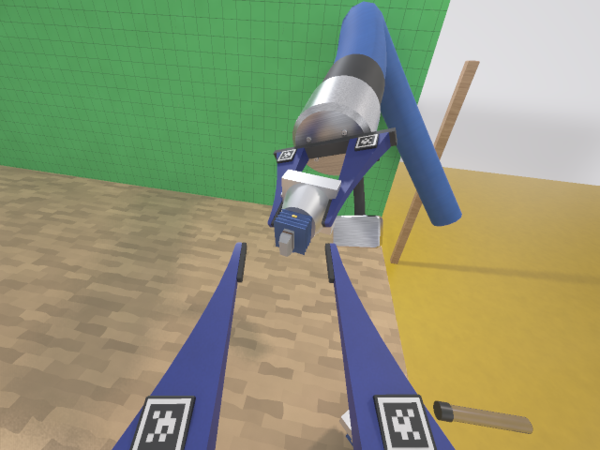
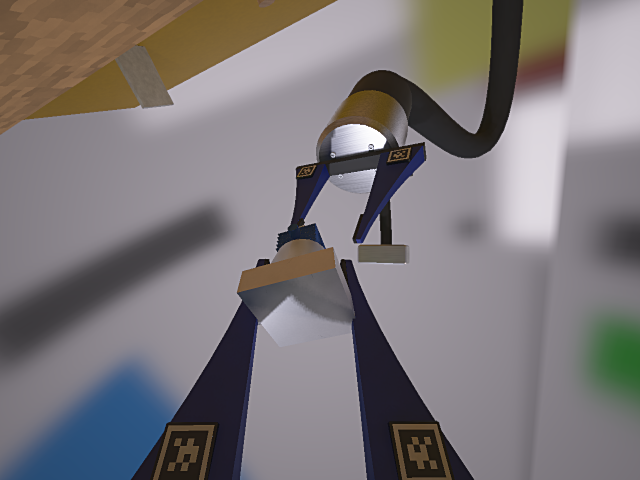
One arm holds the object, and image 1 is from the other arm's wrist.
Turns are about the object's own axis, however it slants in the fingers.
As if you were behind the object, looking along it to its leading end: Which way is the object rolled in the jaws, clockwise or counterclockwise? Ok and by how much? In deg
counterclockwise, 20°
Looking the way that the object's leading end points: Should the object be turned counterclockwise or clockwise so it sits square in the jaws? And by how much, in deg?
clockwise, 20°
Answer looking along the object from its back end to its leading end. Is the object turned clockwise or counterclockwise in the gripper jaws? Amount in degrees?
counterclockwise, 20°
